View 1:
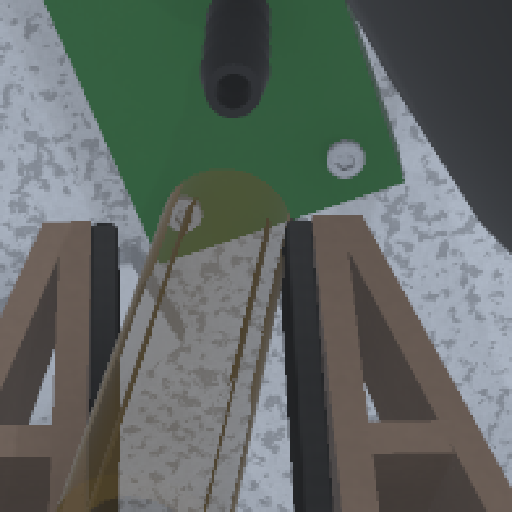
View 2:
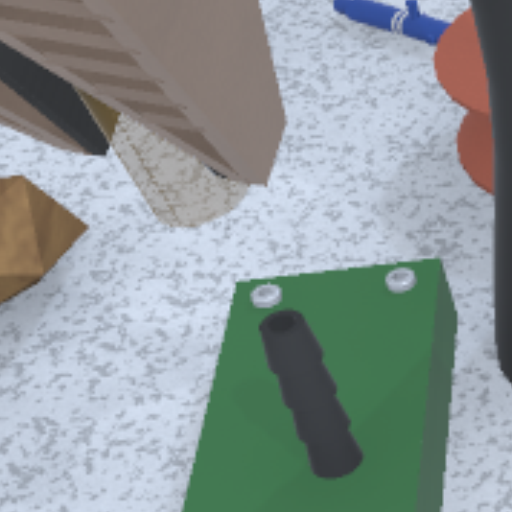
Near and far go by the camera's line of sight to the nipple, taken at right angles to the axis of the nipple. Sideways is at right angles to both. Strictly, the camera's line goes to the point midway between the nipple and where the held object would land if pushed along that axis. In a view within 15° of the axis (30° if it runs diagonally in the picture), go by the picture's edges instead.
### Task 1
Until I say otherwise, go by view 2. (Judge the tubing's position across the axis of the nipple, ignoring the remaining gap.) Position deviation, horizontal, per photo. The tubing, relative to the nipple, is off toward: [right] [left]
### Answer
Left
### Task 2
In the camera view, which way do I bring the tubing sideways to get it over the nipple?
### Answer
To the right
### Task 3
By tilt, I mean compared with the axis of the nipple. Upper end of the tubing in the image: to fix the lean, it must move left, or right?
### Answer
right
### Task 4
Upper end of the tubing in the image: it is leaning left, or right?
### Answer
left
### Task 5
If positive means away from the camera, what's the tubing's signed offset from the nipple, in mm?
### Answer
-3 mm
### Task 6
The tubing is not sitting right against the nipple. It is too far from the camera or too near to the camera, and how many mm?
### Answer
Too near to the camera, by 3 mm.
